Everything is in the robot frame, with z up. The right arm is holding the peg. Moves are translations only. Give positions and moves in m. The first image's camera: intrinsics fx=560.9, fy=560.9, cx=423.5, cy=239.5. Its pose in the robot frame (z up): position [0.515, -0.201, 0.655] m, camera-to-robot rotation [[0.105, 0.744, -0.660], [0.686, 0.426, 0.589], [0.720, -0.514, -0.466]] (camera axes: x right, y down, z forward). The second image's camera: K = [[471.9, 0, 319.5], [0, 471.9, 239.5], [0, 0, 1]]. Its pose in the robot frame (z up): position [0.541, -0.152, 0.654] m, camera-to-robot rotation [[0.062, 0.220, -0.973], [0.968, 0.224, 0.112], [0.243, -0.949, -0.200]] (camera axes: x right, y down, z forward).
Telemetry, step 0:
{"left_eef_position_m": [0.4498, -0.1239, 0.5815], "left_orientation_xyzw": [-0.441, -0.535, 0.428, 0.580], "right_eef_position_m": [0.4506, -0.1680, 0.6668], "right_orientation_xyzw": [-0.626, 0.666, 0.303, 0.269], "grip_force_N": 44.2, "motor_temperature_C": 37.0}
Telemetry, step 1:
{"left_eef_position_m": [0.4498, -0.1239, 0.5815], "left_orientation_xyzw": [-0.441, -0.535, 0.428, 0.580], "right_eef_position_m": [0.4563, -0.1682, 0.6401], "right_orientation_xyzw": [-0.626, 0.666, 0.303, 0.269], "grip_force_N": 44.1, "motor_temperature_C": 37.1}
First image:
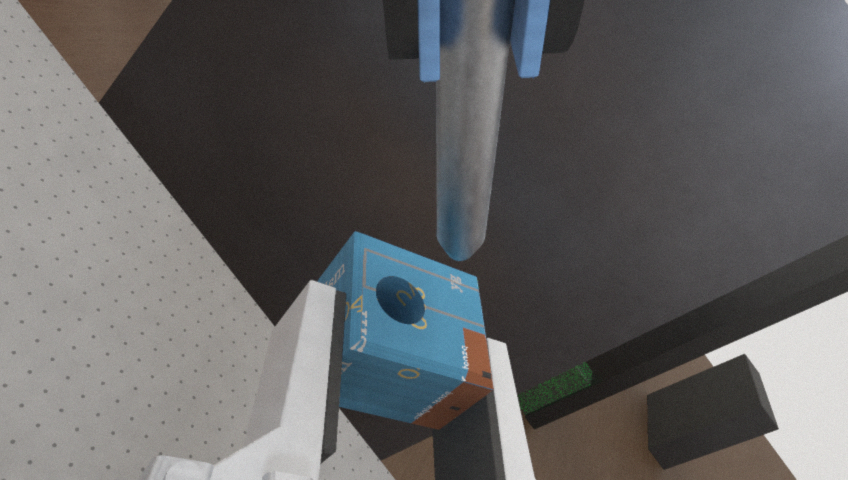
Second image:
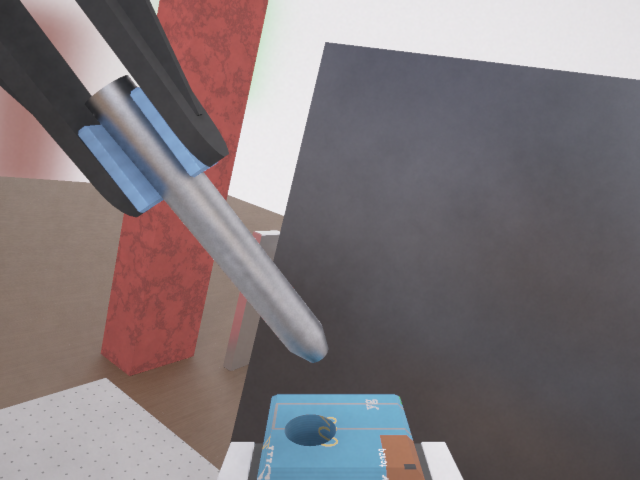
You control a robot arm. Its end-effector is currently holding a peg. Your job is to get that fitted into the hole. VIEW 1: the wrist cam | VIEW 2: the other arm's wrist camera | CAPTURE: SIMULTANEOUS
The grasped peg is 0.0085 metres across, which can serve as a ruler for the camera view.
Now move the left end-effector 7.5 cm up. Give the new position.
[0.4498, -0.1239, 0.6565]
